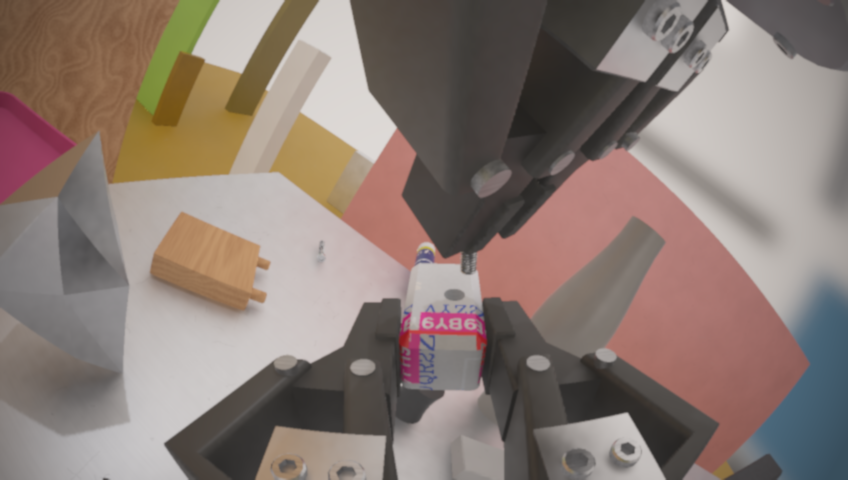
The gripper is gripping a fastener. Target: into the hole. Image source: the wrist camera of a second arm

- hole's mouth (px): [454, 294]
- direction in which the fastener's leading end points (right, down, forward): [0.03, 0.90, 0.43]
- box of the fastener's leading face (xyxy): [460, 266, 476, 275]
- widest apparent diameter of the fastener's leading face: 16 px
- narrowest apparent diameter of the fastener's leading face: 8 px
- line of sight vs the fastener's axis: 58 deg
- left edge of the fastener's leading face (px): [460, 270]
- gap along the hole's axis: 9 mm
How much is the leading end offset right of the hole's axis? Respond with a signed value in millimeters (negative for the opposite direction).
3
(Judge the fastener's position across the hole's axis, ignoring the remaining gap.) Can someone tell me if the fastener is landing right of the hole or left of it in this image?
It's landing right of it.
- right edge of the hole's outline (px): [465, 295]
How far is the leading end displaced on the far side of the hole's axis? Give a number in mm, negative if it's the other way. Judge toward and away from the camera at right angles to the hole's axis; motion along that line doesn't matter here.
-3
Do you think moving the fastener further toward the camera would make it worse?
Yes
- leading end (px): [468, 271]
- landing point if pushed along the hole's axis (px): [465, 301]
